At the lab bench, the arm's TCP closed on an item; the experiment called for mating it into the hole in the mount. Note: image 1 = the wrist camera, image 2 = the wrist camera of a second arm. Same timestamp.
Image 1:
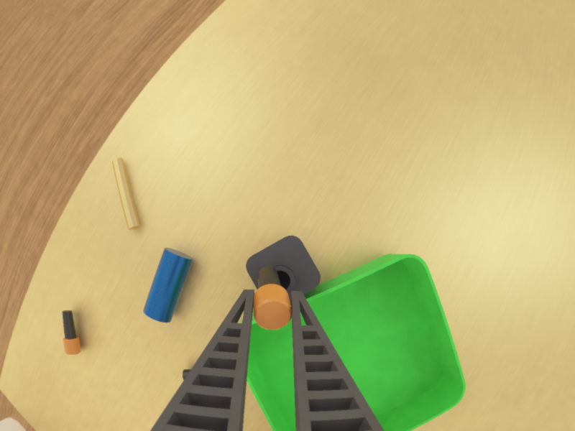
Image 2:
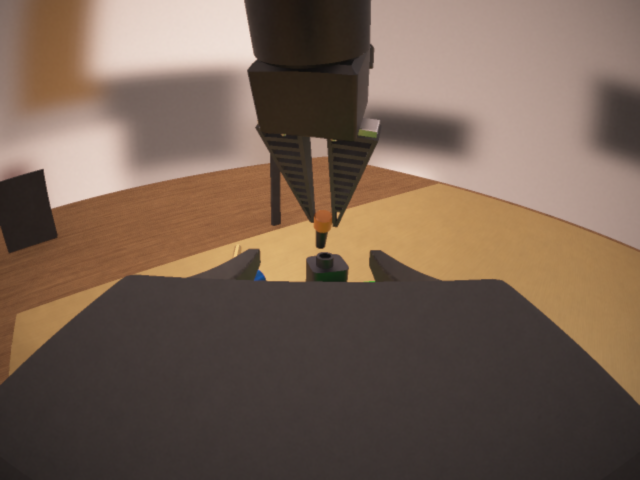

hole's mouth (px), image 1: x=279, y=280
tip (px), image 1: x=268, y=274
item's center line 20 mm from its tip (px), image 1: x=270, y=291
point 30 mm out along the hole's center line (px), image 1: x=277, y=286
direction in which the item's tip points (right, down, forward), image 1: [-0.11, -0.27, 0.96]
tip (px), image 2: x=320, y=245
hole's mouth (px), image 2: x=325, y=255
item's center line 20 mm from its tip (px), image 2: x=321, y=232
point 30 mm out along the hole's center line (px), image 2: x=326, y=229
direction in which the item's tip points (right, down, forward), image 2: [-0.07, 0.67, 0.73]
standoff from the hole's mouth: 9.2 mm
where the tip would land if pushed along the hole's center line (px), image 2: x=320, y=253
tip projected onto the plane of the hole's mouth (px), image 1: x=269, y=273

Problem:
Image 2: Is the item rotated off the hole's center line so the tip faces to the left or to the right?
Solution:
left

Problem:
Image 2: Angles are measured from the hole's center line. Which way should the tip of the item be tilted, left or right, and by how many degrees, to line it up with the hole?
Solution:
Right, 3 degrees

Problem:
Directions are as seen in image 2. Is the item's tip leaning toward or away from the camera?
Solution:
It's leaning away from the camera.

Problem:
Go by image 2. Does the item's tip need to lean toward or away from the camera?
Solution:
It needs to lean toward the camera.

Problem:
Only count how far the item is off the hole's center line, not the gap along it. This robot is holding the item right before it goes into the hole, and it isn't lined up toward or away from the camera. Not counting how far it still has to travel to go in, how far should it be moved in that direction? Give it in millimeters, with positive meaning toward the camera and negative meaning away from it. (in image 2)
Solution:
+5.9 mm

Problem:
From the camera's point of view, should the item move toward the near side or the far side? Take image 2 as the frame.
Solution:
Toward the near side.

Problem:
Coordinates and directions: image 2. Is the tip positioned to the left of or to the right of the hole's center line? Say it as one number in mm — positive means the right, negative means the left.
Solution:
-5.4

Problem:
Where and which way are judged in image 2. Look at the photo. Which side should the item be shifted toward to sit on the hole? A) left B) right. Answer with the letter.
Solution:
B

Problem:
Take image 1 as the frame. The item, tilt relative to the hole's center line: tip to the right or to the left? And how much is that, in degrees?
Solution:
left, 7°
